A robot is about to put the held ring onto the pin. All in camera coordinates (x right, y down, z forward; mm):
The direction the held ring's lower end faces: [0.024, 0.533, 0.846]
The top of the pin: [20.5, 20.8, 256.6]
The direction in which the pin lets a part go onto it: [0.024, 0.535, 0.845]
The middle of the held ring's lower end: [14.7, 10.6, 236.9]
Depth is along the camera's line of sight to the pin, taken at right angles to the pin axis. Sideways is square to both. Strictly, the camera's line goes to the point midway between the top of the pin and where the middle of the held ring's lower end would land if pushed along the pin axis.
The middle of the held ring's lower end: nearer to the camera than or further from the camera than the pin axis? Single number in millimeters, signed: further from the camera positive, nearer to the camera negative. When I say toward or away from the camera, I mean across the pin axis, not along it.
-2
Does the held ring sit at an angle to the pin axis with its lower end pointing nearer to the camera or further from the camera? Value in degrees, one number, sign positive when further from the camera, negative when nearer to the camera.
0
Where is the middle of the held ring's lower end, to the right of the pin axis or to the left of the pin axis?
left
